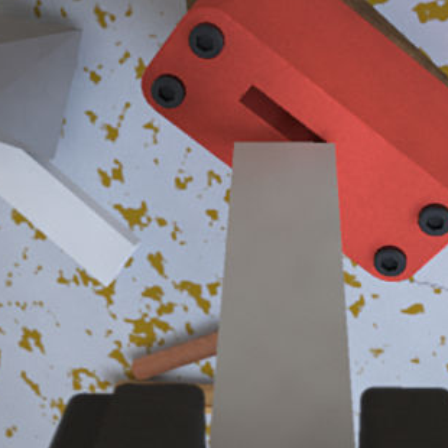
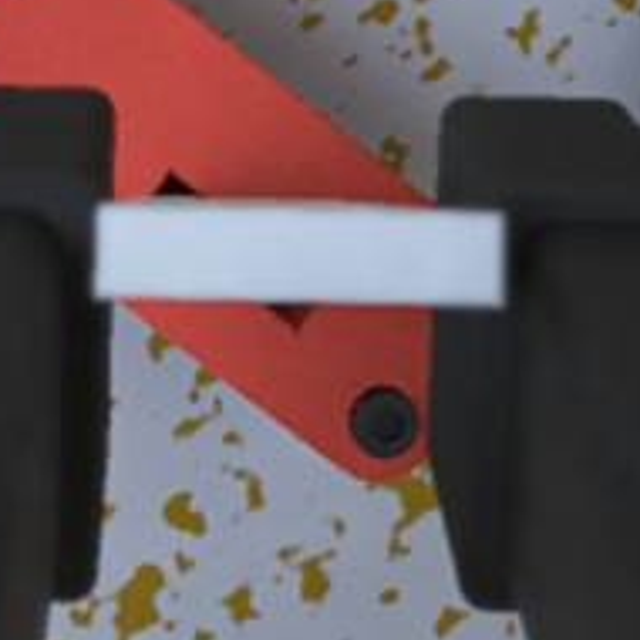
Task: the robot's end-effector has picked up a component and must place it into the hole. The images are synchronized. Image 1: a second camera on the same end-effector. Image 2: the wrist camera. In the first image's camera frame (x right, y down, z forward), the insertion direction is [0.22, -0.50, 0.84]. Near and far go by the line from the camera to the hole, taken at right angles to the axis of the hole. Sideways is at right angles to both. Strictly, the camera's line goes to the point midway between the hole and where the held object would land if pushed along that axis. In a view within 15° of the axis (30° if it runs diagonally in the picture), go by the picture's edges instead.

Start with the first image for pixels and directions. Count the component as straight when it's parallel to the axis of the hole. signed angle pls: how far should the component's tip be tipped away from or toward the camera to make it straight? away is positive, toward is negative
+3°
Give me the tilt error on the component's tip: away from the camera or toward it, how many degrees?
Toward the camera, 3°
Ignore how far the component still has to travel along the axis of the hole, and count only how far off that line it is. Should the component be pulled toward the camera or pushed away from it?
pulled
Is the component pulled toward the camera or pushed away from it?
pushed
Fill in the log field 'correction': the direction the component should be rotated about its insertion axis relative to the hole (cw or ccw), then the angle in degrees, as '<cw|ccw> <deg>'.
cw 36
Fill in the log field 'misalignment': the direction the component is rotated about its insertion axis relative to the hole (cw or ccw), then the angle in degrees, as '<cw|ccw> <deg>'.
ccw 36
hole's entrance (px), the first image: (284, 124)
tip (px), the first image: (284, 150)
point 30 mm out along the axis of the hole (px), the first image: (244, 212)
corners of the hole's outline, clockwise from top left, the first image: (251, 85), (330, 147), (316, 162), (238, 101)
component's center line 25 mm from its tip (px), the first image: (283, 247)
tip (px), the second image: (237, 221)
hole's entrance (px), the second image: (236, 252)
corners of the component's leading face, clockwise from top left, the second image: (137, 196), (339, 200), (339, 246), (135, 242)
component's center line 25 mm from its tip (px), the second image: (248, 227)
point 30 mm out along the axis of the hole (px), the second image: (326, 322)
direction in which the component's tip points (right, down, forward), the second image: [-0.01, 0.18, 0.98]
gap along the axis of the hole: 3.7 mm
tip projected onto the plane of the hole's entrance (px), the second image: (228, 214)
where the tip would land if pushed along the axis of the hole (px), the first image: (288, 141)
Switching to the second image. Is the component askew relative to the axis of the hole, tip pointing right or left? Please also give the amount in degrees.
11 degrees right
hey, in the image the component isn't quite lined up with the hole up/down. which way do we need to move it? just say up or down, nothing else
down
